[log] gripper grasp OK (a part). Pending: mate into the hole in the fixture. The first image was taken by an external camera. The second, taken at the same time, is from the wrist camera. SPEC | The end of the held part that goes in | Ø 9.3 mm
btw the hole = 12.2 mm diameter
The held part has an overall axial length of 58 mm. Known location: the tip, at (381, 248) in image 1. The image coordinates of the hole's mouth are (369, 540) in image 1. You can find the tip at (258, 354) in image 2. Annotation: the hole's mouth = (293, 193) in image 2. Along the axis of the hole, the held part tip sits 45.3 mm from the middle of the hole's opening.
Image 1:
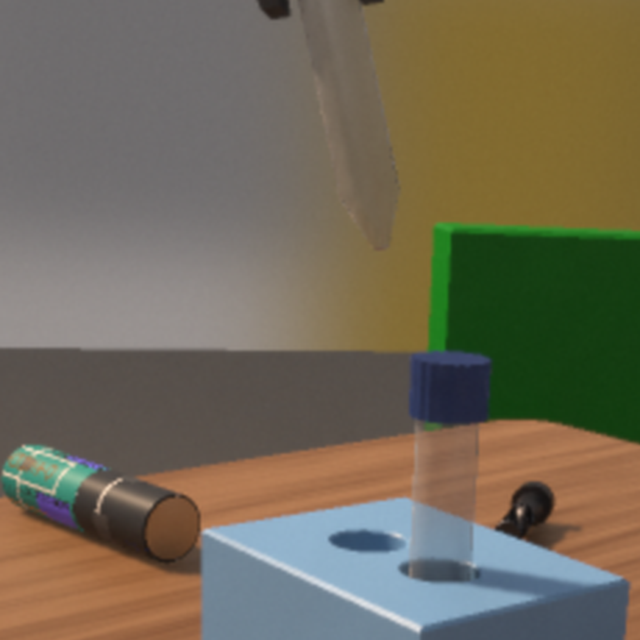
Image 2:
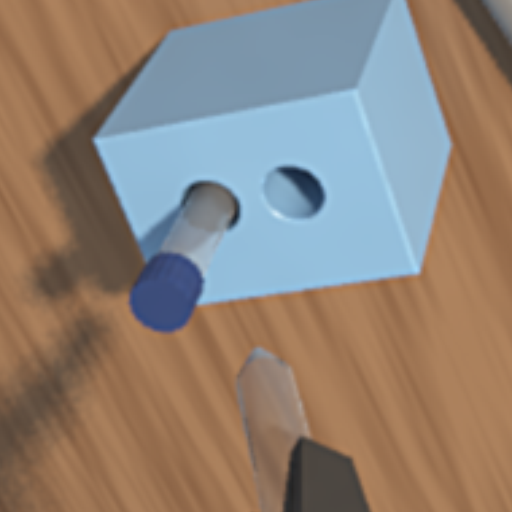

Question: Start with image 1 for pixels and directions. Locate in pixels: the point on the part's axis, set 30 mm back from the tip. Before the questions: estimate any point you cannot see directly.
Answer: (340, 54)
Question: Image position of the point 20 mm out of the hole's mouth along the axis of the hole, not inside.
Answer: (373, 417)
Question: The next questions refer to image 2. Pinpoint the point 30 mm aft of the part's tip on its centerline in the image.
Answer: (285, 466)
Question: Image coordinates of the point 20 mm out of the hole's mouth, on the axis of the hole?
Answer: (268, 252)
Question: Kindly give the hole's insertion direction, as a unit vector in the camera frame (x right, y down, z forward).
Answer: [0.22, -0.44, 0.87]
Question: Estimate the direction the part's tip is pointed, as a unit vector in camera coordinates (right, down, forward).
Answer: [-0.16, -0.33, 0.93]
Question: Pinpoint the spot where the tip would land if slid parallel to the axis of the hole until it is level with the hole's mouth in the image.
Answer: (315, 205)
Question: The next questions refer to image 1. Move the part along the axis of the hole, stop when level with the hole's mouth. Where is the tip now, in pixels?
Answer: (371, 532)
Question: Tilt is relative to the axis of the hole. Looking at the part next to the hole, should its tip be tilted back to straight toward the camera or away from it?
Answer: Its tip should be tilted back away from the camera.
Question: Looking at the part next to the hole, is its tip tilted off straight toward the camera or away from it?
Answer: Its tip is tilted off toward the camera.
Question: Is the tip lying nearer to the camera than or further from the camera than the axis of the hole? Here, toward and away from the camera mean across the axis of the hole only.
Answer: further
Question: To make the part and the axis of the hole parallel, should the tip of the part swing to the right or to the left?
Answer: left
